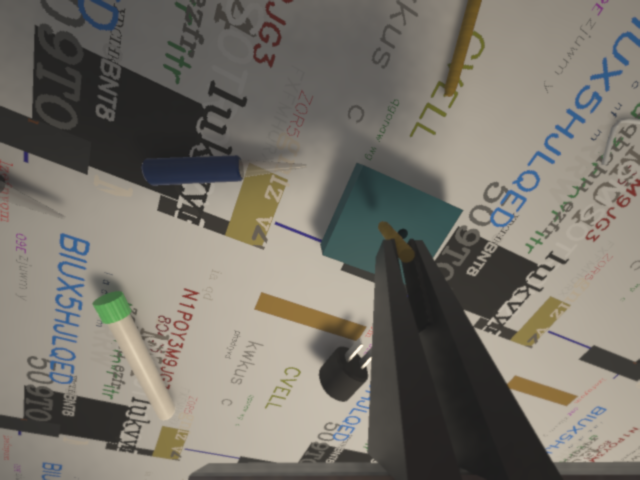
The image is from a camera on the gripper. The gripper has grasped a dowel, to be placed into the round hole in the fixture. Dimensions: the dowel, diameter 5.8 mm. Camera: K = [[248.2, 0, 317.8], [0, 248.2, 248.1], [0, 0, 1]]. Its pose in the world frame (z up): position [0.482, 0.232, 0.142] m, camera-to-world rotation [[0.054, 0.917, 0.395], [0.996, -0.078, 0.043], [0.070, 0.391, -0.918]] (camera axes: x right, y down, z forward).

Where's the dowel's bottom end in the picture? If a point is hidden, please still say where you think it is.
[382, 224]

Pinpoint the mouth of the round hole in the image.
[402, 234]

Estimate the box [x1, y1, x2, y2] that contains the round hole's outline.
[396, 228, 408, 239]

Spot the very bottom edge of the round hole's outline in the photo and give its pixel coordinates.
[401, 239]

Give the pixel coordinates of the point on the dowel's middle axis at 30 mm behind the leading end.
[400, 247]

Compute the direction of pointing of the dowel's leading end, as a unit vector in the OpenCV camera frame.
[-0.01, -0.39, 0.92]

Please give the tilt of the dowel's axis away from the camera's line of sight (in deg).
22.8°

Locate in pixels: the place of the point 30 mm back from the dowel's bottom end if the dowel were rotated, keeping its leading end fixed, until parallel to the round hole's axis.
[405, 247]

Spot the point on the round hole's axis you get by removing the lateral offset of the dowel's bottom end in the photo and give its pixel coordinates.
[408, 239]

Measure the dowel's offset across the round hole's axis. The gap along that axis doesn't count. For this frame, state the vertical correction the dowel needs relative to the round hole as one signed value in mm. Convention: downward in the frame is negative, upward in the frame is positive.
-8.1 mm

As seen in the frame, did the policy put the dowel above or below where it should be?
Above

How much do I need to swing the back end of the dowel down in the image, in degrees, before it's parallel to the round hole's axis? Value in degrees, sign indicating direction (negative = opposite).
0.0

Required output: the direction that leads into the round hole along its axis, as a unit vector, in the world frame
[0.00, 0.00, -1.00]

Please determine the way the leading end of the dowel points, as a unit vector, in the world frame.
[0.00, 0.06, -1.00]

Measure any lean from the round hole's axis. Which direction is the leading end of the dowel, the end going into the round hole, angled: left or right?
right

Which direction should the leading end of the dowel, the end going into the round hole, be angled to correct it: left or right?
left

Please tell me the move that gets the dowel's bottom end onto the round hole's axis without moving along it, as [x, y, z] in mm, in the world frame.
[8.9, 14.2, 0.0]
